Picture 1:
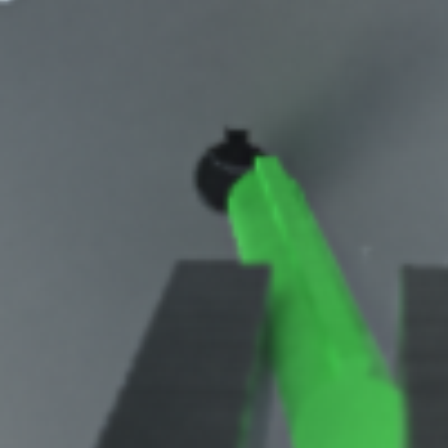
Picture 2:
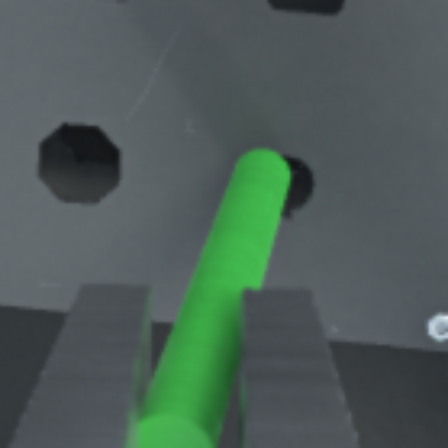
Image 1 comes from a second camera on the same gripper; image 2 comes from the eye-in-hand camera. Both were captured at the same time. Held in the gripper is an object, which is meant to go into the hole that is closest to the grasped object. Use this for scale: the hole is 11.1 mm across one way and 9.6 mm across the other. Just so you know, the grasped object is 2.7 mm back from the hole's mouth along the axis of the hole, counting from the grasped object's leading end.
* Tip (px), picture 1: (266, 205)
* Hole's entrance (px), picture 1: (235, 179)
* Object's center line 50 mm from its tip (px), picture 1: (313, 331)
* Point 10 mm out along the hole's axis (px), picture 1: (232, 204)
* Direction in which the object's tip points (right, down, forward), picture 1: [-0.12, -0.19, 0.97]
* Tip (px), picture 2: (262, 175)
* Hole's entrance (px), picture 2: (285, 184)
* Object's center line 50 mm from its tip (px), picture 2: (210, 330)
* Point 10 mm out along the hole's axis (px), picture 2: (284, 205)
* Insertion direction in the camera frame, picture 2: [0.09, -0.34, 0.93]
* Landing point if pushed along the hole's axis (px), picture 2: (262, 169)
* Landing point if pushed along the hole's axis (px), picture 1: (266, 198)

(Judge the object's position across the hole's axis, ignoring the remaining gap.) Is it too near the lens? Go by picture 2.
Yes

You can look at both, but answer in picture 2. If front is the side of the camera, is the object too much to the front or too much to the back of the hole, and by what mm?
Too much to the front, 2 mm.

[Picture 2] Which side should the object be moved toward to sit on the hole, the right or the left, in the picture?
right

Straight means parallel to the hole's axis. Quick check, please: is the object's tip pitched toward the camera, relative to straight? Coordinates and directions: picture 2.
Yes

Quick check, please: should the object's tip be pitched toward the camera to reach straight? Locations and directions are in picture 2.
No

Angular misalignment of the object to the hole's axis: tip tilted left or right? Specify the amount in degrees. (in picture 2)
Right, 6°

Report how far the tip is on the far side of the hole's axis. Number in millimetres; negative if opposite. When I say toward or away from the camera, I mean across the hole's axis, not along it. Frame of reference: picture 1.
+2

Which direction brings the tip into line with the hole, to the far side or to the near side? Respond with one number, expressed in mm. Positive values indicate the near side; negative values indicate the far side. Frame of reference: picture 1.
+2
